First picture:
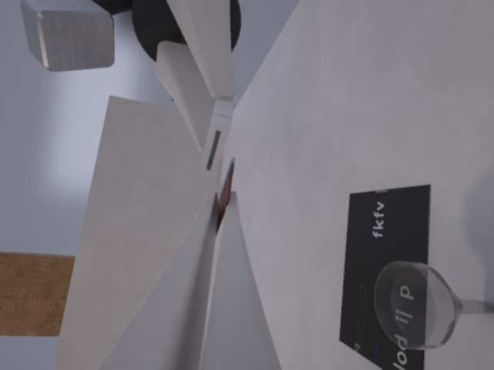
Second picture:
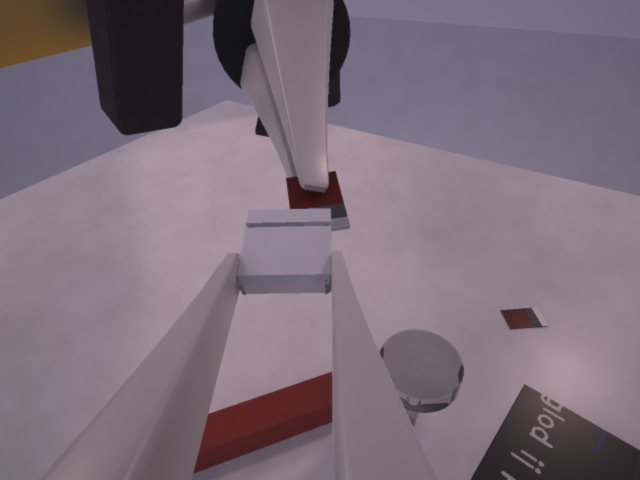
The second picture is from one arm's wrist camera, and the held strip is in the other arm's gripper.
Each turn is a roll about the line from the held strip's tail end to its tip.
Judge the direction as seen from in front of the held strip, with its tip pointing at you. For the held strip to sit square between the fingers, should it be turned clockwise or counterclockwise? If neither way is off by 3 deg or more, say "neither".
clockwise
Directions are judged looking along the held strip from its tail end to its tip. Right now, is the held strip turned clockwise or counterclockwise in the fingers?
clockwise
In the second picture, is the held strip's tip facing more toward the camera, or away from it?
toward
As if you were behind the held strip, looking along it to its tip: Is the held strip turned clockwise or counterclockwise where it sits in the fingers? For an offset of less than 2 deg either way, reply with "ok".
clockwise
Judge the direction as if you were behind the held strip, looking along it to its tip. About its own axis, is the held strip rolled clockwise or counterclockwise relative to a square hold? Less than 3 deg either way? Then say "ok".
clockwise
